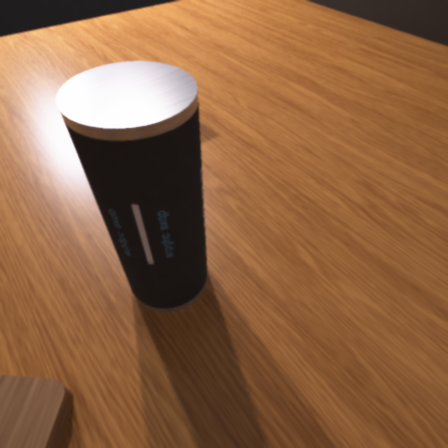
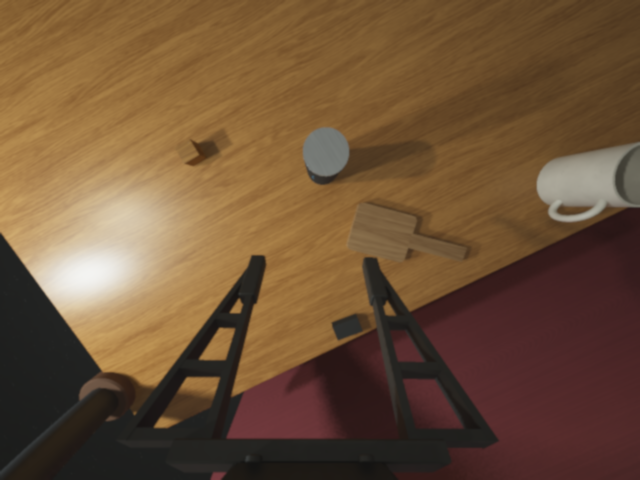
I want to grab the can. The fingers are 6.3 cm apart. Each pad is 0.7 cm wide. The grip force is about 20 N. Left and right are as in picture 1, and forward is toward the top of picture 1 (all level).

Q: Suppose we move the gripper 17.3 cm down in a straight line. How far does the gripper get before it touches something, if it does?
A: All the way
